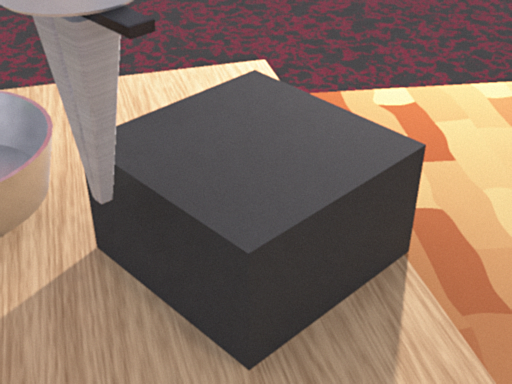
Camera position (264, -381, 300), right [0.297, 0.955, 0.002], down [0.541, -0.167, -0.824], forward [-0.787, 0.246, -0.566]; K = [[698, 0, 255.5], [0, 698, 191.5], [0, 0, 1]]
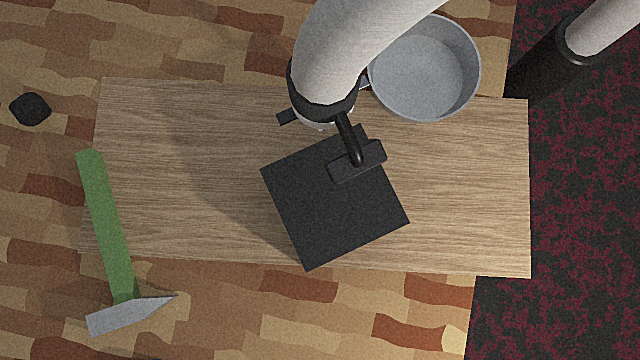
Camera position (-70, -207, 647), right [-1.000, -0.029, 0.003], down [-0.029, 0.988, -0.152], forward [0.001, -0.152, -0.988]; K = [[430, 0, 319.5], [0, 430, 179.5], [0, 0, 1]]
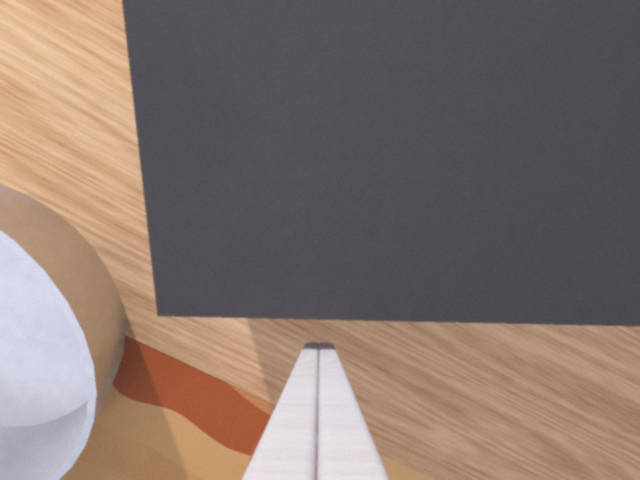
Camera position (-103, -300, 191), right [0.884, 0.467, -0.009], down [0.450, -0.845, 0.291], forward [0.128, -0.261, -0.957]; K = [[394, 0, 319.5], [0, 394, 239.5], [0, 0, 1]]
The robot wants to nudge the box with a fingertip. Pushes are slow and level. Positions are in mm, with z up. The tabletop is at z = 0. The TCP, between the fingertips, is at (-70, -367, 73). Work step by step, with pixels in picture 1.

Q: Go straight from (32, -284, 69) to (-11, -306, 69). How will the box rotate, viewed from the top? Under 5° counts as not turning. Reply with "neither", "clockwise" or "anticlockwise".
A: Center of mass: (252, 198)
Path: (304, 294) to (234, 248)
Looking along the push, its line passes 65 mm left of the center of mass.
Pushing on the left turns it clockwise.
Answer: clockwise
